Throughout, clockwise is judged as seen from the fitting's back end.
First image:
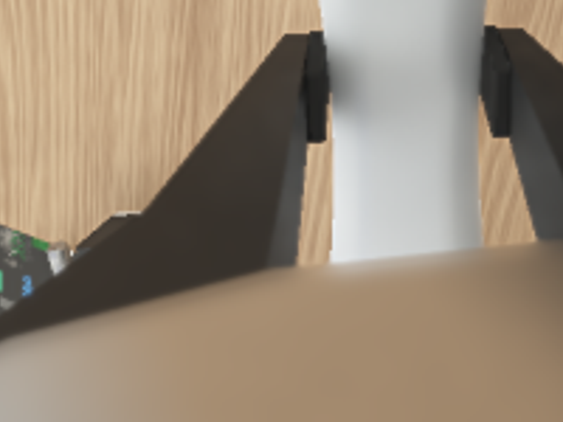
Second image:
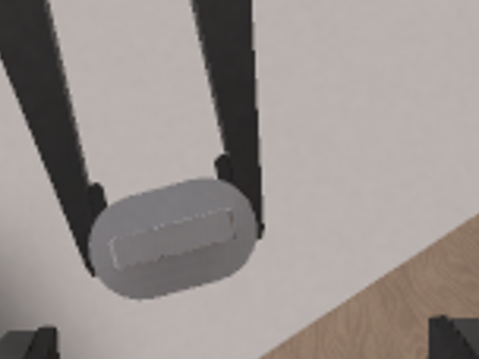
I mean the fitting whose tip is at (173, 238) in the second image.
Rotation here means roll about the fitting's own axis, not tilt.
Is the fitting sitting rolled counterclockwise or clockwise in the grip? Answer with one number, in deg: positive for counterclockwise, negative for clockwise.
-3

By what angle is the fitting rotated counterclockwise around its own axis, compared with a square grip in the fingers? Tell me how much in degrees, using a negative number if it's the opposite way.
-3

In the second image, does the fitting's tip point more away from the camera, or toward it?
toward
